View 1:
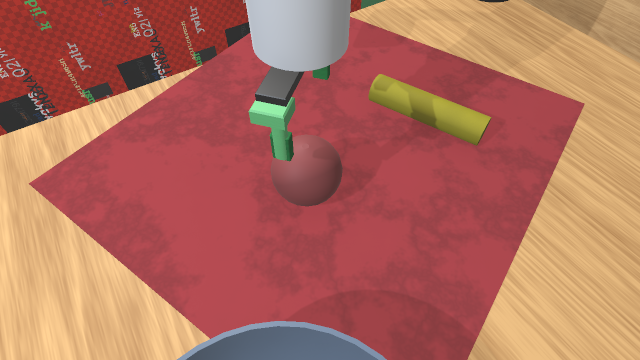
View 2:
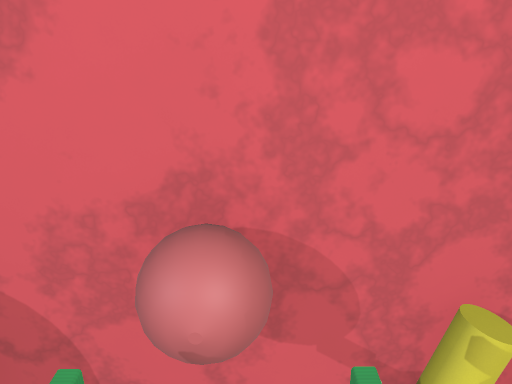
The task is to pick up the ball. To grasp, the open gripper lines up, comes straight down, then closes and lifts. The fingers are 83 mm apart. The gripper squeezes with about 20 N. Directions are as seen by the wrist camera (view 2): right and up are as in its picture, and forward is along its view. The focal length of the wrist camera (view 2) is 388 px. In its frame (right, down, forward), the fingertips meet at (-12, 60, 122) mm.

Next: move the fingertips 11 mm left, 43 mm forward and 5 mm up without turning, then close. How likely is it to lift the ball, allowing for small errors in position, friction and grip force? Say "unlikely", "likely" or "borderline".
borderline
